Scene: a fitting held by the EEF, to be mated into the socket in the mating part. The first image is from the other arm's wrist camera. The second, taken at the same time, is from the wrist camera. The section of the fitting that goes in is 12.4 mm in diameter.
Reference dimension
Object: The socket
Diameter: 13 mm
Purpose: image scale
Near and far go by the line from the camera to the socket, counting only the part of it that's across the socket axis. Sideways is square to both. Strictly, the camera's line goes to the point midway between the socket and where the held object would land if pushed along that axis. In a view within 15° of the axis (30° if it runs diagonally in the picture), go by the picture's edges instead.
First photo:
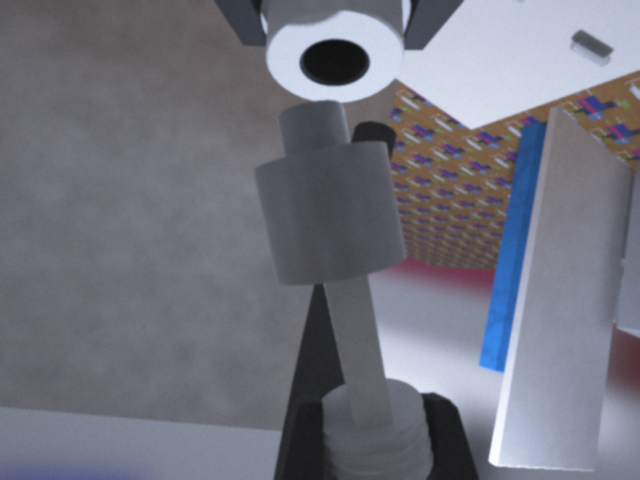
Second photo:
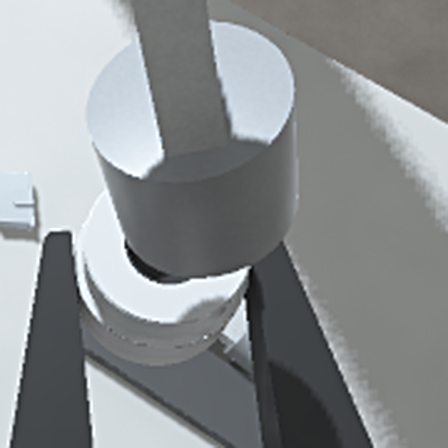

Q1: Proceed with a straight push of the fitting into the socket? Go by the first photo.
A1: No. Swing the fitting's tail end 12° left and 17° towards the camera, pivoting on its tip. Move the fitting 5 mm right and 5 mm away from the camera. Then push it straight in.
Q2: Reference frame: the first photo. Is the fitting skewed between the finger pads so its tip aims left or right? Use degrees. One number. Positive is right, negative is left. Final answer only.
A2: -14
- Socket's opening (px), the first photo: (334, 64)
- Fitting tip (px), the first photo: (309, 111)
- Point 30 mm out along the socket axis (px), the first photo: (333, 206)
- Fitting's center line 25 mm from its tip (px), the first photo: (335, 243)
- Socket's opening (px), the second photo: (168, 242)
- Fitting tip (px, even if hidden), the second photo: (213, 238)
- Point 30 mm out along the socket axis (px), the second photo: (192, 163)
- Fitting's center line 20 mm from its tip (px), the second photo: (197, 149)
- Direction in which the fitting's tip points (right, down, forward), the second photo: [0.21, 0.44, 0.87]
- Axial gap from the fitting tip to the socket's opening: 13 mm
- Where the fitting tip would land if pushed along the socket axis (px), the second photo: (200, 266)
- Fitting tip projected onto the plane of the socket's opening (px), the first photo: (311, 48)
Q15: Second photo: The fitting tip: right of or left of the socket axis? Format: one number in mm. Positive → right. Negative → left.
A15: 6
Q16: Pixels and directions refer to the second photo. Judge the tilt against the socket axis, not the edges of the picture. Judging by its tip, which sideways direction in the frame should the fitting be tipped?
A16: Left
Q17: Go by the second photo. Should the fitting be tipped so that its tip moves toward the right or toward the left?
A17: Its tip should move toward the left.
